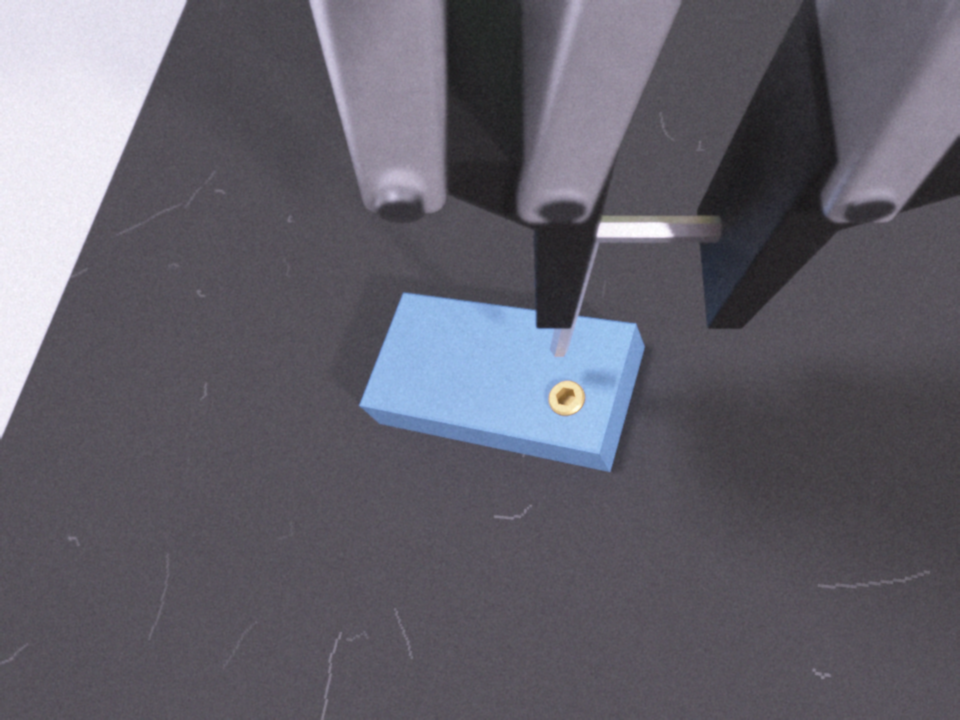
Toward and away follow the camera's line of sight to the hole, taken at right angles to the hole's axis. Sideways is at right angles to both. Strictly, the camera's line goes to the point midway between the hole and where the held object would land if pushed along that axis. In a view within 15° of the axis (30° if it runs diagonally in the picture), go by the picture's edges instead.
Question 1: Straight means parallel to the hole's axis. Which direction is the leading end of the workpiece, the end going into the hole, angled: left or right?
left
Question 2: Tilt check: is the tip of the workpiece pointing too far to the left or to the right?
left
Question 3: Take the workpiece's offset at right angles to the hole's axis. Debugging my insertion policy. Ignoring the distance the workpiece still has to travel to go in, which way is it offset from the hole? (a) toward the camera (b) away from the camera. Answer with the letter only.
b
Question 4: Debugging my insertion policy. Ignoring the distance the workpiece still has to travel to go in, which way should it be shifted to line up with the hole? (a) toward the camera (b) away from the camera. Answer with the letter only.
a
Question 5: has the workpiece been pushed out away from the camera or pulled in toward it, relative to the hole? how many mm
pushed out away from the camera, 3.2 mm
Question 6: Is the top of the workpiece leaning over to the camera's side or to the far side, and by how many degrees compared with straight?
To the camera's side, 16.3 degrees.
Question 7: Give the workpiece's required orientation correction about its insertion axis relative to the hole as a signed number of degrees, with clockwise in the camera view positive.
17.5°
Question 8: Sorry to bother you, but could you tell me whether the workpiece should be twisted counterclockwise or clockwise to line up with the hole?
Clockwise
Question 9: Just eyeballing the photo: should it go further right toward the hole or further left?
It should go further left.
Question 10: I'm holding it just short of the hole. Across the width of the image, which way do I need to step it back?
To the left.
